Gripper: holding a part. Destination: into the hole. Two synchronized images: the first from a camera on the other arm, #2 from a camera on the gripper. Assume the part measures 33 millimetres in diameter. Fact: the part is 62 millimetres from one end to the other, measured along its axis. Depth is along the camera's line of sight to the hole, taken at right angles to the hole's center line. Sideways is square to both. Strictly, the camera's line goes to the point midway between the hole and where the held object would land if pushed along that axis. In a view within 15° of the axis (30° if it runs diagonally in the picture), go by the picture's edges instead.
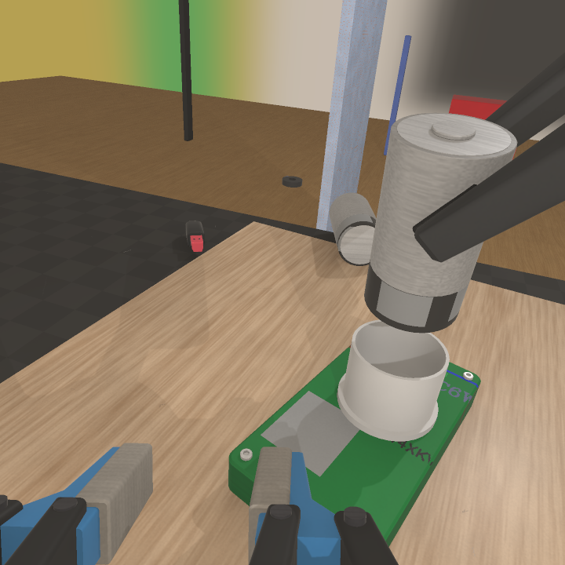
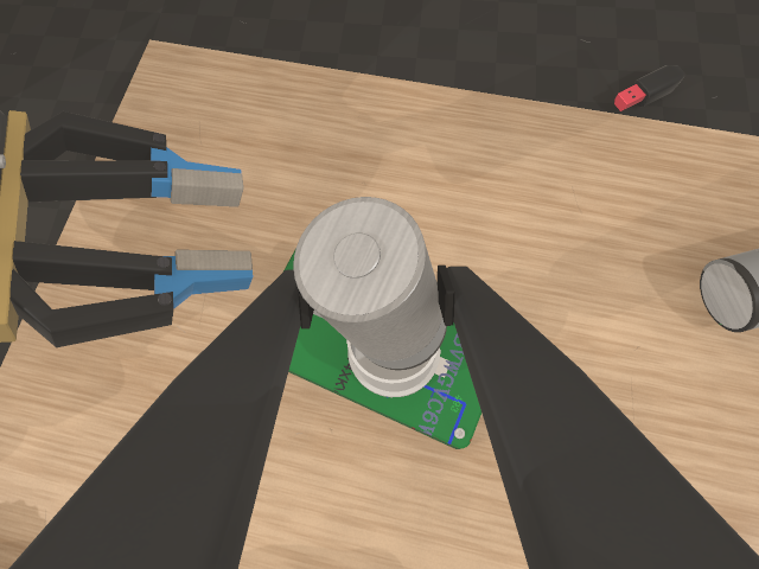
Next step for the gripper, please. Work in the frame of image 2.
Swing the part's tail end 9.5° right, pivoting on its lower end. Shift the part 2.7 mm left. Then guide it straight in.
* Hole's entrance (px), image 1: (399, 347)
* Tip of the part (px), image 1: (410, 300)
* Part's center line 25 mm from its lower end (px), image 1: (425, 242)
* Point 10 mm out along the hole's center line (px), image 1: (405, 325)
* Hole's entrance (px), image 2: (393, 336)
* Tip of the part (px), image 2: (399, 323)
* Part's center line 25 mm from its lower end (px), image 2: (386, 301)
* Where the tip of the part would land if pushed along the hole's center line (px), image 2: (399, 336)
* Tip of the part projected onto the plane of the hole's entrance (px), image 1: (399, 342)

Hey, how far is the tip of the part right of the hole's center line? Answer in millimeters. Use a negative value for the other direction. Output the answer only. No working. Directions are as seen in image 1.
-0.4

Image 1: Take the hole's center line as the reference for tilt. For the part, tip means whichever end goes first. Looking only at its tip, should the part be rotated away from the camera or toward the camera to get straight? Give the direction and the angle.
Toward the camera, 9.6°

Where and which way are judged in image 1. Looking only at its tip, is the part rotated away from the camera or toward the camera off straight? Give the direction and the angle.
Away from the camera, 9.6°
